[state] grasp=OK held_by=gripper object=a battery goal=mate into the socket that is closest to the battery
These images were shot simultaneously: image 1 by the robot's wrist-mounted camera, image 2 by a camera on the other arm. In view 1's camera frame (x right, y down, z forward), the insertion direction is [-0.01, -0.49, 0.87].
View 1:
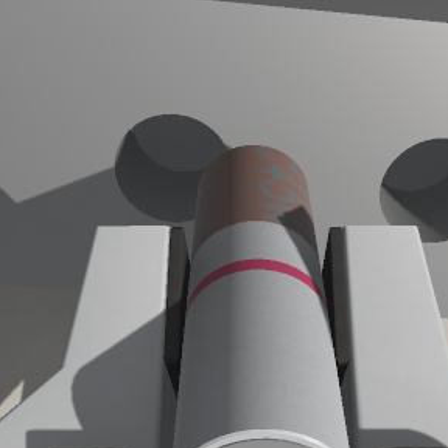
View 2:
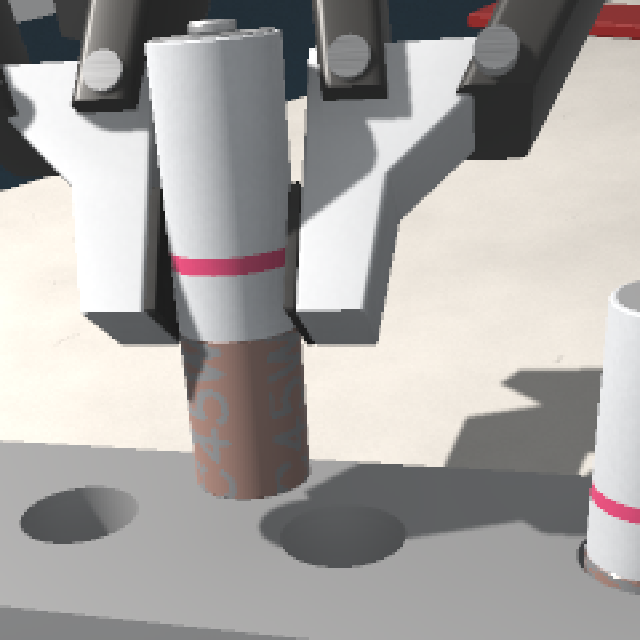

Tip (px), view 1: (253,194)
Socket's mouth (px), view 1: (173,170)
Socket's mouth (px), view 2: (342,534)
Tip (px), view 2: (254,478)
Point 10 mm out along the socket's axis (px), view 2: (339,463)
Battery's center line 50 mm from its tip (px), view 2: (212,34)
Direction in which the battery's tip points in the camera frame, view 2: [0.08, 0.87, 0.48]
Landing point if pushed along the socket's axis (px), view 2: (258,531)
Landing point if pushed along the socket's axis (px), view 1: (253,170)
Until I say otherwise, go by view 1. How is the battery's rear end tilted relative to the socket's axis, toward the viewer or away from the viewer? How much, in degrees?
Away, 3°
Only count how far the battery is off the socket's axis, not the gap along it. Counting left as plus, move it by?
11 mm
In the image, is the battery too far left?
No
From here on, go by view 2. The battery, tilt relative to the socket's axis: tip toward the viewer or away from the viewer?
Toward
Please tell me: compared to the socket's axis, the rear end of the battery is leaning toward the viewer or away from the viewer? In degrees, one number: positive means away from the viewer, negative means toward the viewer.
4
